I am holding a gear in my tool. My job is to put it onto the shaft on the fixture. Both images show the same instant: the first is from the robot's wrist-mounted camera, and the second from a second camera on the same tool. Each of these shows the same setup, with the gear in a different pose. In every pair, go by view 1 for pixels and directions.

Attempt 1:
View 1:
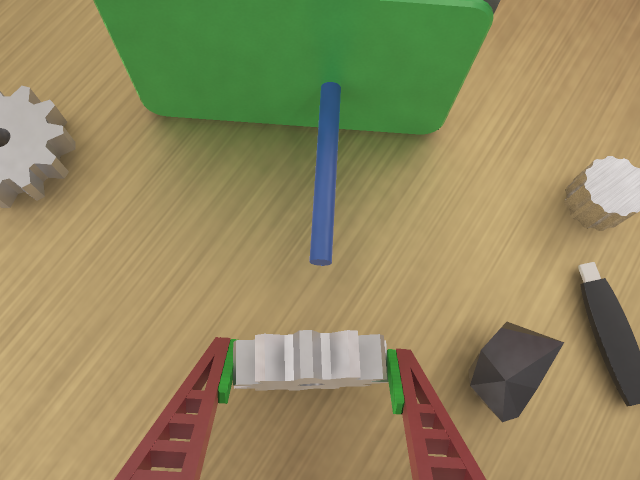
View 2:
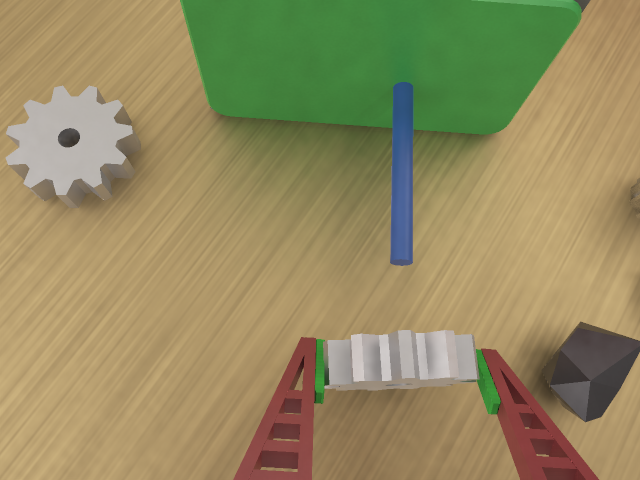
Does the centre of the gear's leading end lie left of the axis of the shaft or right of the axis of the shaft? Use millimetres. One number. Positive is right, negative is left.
-1.6
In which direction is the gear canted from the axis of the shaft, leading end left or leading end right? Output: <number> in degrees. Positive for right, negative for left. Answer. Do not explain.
-5
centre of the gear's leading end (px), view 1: (309, 342)
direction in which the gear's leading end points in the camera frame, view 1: [-0.04, -0.95, 0.32]

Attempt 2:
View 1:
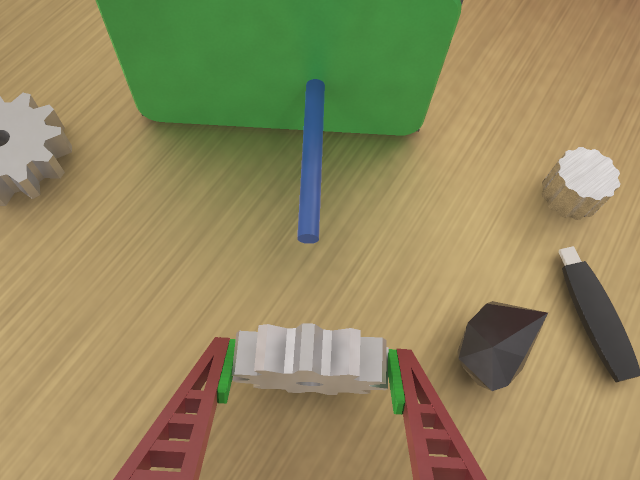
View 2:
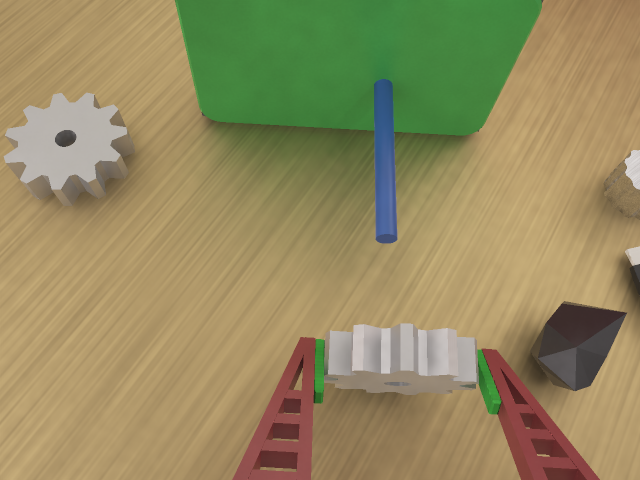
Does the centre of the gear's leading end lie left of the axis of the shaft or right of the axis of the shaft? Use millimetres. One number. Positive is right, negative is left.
+2.4
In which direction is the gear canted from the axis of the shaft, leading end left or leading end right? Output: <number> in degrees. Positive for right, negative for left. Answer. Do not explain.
+1
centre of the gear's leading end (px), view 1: (312, 342)
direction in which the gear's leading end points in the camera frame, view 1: [0.05, -0.92, 0.39]

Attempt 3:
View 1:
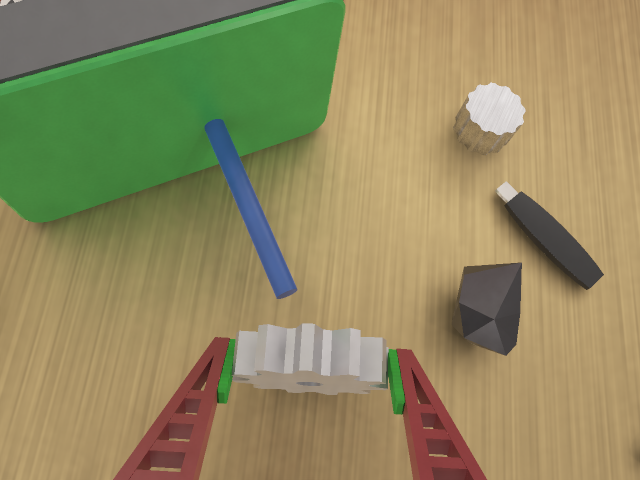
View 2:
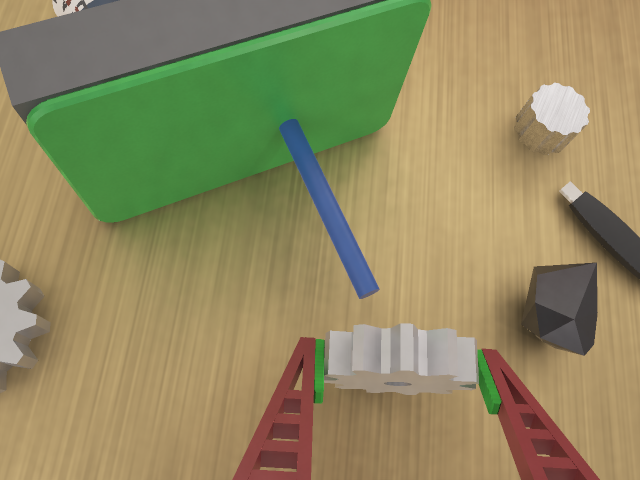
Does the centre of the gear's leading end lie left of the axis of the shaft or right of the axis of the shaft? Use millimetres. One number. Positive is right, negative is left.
+1.0
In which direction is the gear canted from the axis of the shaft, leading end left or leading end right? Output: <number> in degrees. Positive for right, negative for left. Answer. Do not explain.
+27
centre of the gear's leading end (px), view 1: (312, 342)
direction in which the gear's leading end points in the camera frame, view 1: [0.05, -0.92, 0.39]

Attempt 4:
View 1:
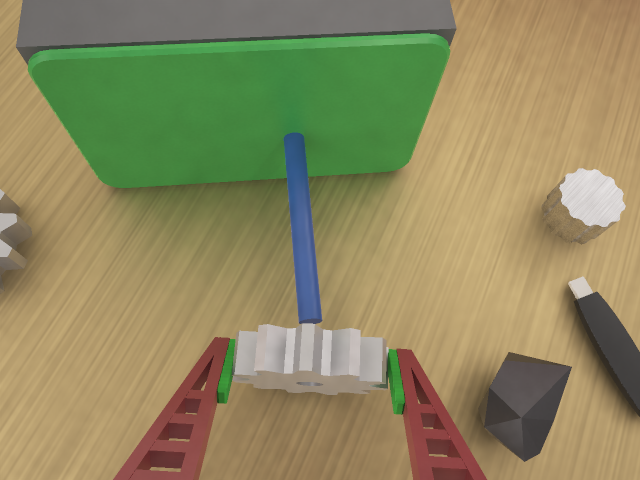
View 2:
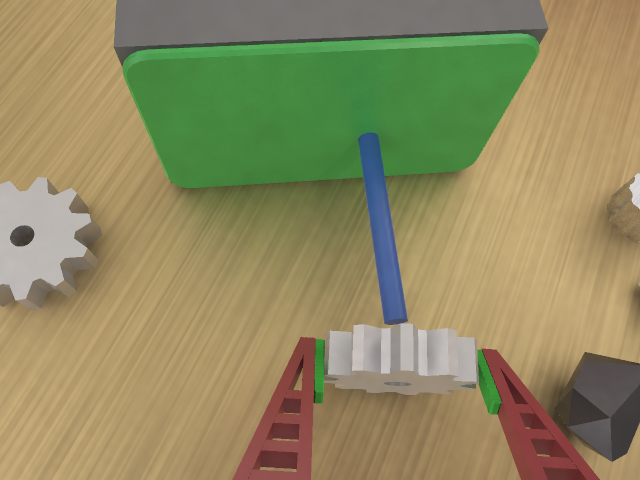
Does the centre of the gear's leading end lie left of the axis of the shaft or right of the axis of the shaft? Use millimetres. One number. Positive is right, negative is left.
-0.1
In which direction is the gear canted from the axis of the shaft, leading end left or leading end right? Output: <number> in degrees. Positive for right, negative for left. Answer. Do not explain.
+9
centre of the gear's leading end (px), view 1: (312, 342)
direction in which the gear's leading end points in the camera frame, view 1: [0.05, -0.92, 0.39]
